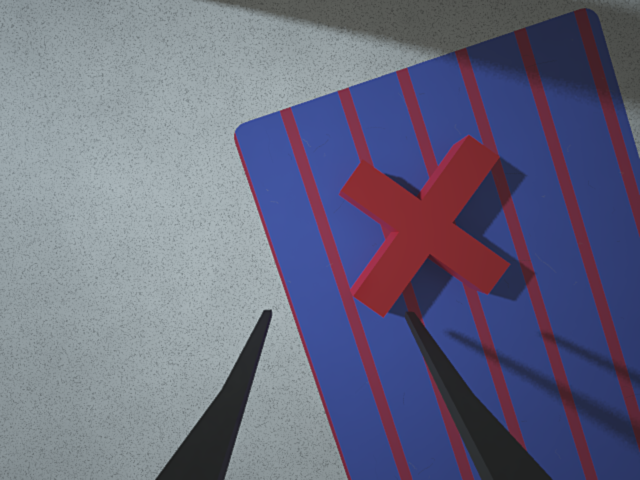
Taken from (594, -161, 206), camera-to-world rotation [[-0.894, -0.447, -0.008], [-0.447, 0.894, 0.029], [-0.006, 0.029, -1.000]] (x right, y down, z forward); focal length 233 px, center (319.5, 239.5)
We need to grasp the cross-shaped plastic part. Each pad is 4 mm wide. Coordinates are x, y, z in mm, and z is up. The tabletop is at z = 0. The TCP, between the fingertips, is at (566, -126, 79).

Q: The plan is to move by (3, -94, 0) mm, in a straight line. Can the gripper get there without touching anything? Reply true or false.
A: true

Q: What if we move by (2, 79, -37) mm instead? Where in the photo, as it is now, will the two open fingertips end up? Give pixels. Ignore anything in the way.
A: (231, 390) and (333, 391)

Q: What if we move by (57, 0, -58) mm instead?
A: (223, 255) and (314, 256)
